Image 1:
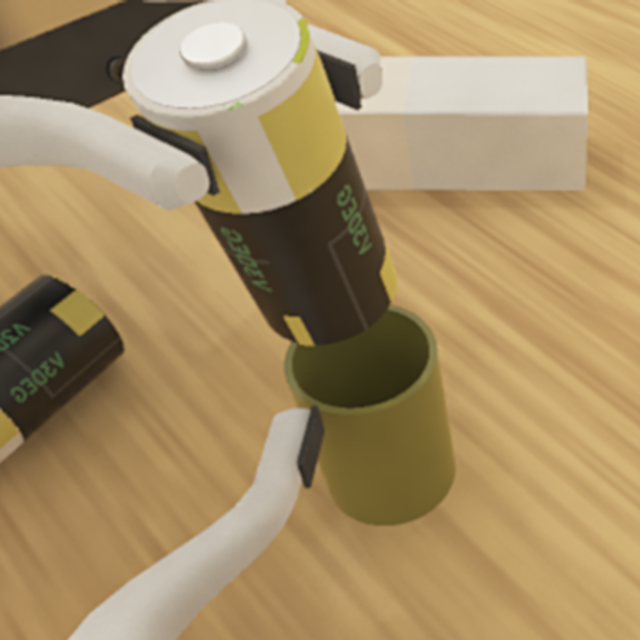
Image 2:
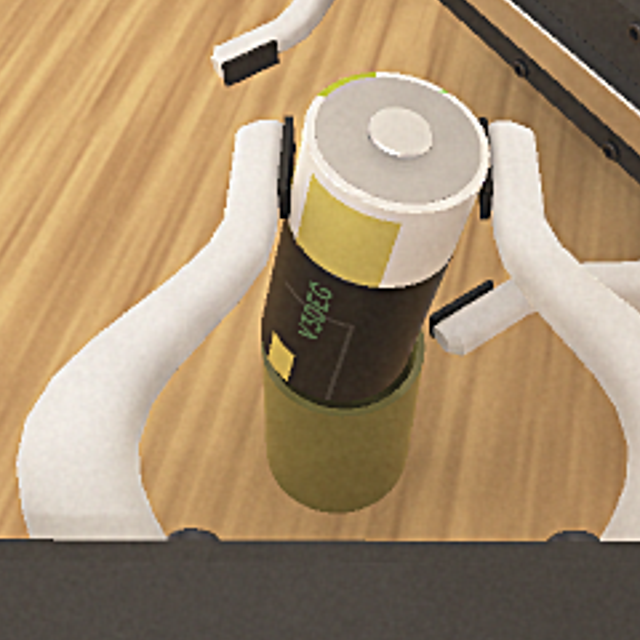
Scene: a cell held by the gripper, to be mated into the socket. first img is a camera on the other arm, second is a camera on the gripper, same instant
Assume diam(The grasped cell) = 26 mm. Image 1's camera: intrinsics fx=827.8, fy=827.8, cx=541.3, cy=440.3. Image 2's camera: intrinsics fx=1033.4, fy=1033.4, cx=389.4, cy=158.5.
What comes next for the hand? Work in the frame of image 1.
Swing the cell's rear end 7° to the right and 5° away from the viewer, pivoting on its leading end. Move the cell 2.5 mm to the right and 5.9 mm toward the viewer. Then push it straight in.
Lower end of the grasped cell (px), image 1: (329, 291)
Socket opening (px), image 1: (361, 355)
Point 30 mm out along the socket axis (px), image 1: (328, 233)
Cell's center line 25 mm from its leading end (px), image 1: (281, 190)
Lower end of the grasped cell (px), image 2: (336, 333)
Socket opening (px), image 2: (343, 342)
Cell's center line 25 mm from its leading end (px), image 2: (364, 246)
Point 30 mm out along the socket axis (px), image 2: (349, 242)
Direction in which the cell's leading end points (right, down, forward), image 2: [-0.21, 0.66, 0.72]
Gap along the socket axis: 12.5 mm
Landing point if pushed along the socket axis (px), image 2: (334, 372)
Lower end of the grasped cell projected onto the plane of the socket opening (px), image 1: (343, 338)
